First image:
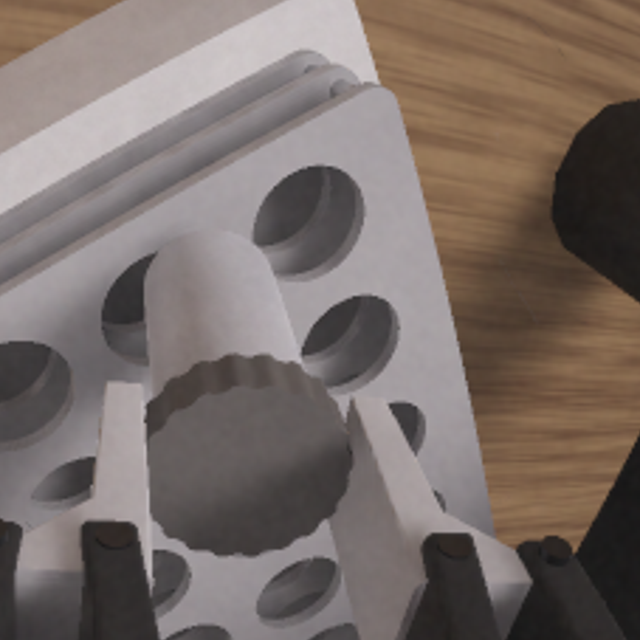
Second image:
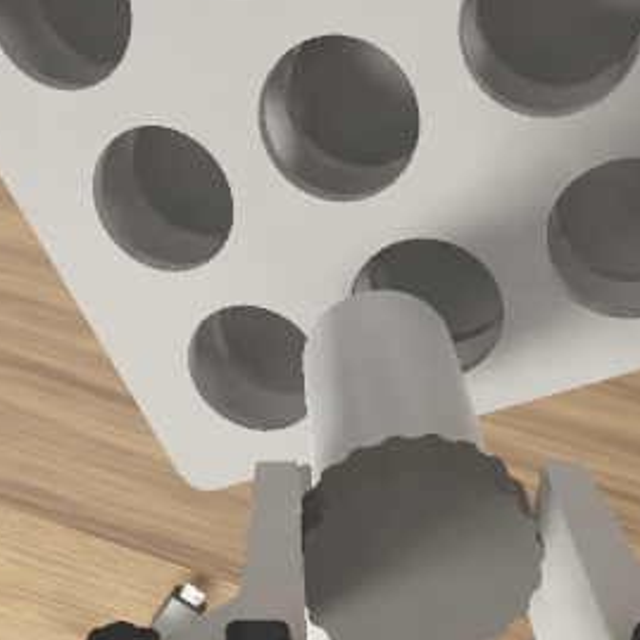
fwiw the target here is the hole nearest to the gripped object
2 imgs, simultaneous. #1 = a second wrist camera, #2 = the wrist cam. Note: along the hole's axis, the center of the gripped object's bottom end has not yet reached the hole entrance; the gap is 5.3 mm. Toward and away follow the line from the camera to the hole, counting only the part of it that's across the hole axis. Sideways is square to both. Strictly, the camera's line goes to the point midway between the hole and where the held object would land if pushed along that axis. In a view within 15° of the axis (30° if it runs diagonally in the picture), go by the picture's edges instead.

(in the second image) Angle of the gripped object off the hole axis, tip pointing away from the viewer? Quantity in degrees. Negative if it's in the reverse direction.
+7
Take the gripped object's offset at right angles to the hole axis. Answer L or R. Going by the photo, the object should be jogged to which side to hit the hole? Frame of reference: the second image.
R
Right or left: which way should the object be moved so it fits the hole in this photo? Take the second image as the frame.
right
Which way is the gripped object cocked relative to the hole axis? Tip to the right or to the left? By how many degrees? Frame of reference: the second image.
Left, 17°
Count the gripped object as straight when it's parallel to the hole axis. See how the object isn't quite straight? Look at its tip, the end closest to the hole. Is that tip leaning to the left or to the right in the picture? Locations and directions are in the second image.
Left
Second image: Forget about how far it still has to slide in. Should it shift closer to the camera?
Yes
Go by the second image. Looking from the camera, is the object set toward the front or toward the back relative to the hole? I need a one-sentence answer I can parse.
It is set toward the back.
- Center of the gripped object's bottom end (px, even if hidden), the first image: (208, 287)
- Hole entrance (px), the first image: (163, 309)
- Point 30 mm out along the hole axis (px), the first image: (221, 384)
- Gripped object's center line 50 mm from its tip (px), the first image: (237, 429)
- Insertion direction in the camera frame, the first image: [-0.31, -0.54, 0.78]
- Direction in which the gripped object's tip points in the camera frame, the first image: [0.00, -0.56, 0.83]
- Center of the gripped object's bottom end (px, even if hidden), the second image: (377, 355)
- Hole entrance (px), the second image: (425, 311)
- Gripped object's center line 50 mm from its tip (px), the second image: (408, 518)
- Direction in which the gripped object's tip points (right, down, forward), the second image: [0.00, -0.56, 0.83]
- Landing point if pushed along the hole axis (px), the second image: (383, 342)
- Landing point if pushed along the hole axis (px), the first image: (198, 275)
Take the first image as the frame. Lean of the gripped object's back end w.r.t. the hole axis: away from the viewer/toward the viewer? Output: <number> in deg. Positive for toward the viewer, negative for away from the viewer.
+12
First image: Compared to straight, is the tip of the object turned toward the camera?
No
